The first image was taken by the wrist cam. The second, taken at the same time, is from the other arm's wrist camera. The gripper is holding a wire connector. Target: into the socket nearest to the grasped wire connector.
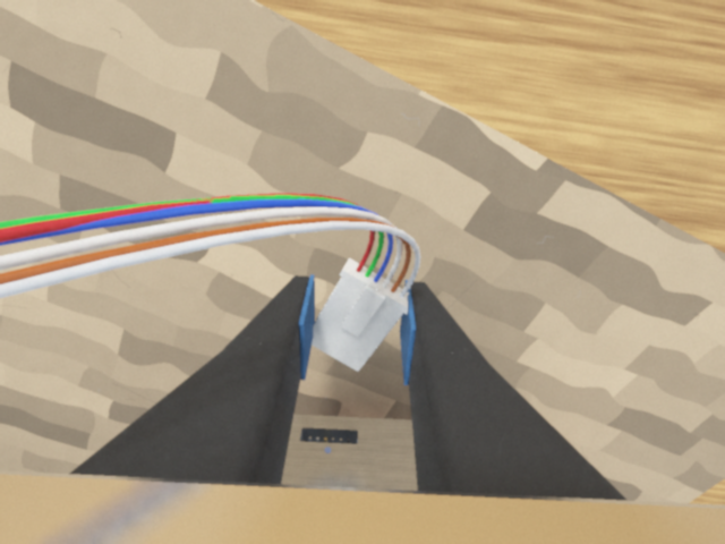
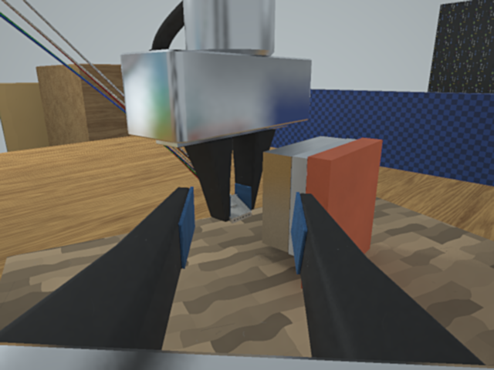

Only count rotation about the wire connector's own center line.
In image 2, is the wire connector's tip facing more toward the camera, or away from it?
Toward
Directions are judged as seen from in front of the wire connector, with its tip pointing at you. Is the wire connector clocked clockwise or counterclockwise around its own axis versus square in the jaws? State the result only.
Counterclockwise
